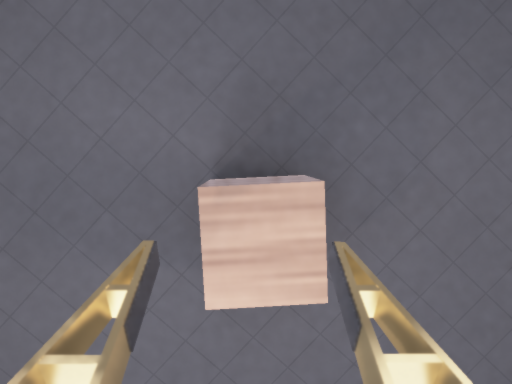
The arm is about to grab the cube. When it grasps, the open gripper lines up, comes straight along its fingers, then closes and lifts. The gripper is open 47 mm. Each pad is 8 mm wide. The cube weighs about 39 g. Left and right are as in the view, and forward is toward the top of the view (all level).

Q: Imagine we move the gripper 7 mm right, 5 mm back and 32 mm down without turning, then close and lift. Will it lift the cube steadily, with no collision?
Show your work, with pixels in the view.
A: Open fingertips: (198, 243) and (326, 244)
Their height above the table: 24 mm
Way in: clear.
The fingers overlap it by 19 mm from their tips.
Width at the pads: 40 mm
Once gripped, the pads press on it head-on.
Weight: about 39 g
Center of mass: (261, 233)
The pads can hold that.
Answer: Yes

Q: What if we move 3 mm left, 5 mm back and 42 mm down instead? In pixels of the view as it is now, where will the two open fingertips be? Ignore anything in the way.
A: (176, 237) and (296, 237)

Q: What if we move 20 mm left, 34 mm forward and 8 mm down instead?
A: (90, 129) and (255, 132)

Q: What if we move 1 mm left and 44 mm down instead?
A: (183, 223) and (301, 224)
